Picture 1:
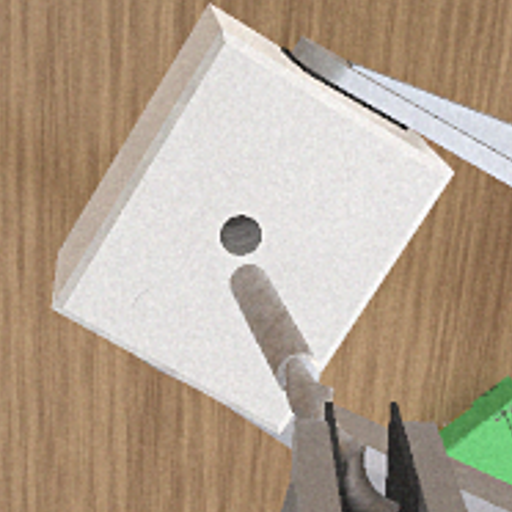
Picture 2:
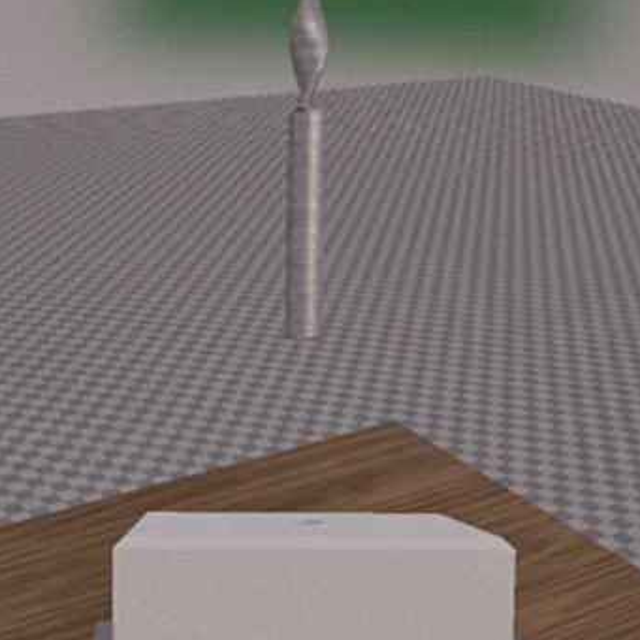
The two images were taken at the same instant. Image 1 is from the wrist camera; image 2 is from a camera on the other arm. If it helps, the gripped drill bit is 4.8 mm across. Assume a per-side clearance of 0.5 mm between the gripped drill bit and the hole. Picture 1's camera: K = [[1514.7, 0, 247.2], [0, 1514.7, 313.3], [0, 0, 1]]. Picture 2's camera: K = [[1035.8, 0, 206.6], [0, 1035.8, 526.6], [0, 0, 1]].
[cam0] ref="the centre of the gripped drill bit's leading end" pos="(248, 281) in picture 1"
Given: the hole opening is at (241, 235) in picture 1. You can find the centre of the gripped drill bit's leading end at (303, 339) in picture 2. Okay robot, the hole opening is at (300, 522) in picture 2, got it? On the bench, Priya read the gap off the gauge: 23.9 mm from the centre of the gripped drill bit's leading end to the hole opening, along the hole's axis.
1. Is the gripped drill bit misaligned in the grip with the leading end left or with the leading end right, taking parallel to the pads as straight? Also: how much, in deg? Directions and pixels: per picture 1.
left, 11 degrees

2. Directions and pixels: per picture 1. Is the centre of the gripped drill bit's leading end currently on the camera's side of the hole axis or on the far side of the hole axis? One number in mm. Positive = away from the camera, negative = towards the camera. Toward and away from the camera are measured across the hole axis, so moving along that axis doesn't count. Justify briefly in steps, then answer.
Picture 1: leading end at (248, 281), hole at (241, 235)
Picture 2: leading end at (303, 339), hole at (300, 522)
Let g be the gap along the axis, d the offset away from picture 1's camera, and s the offset to the right in picture 1
s ≈ -0.8 mm
In picture 1 it looks 5.6 mm out along the axis: 0.27 g + 0.96 d + 0.01 s = 5.6
In picture 2 it looks 24.0 mm out along the axis: 1.0 g - 0.07 d - 0.05 s = 24.0
Solving: g = 23.9 mm, d = -0.9 mm
Final answer: -0.9

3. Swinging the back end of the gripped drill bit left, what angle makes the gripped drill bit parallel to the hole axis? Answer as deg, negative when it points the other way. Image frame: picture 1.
+5

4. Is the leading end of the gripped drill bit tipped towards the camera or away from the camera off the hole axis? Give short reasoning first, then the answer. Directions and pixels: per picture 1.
Leading end at (248, 281)
50 mm back along its center line: (352, 473)
If it were straight, that would be at (293, 441)
The difference has a component of 48.8 px away from the camera
At about 10.0 px/mm, that's 48.8 / 10.0 = 4.9 mm
Its back end leans asin(4.9 / 50) = 6° that way, so its leading end points towards the camera
Final answer: towards
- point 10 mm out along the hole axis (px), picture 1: (247, 255)
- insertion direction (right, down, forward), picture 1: [-0.08, -0.31, 0.95]
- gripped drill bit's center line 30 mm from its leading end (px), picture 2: (307, 95)
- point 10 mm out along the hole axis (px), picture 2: (301, 446)
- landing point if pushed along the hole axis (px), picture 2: (300, 521)
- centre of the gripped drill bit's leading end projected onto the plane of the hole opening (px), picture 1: (233, 230)
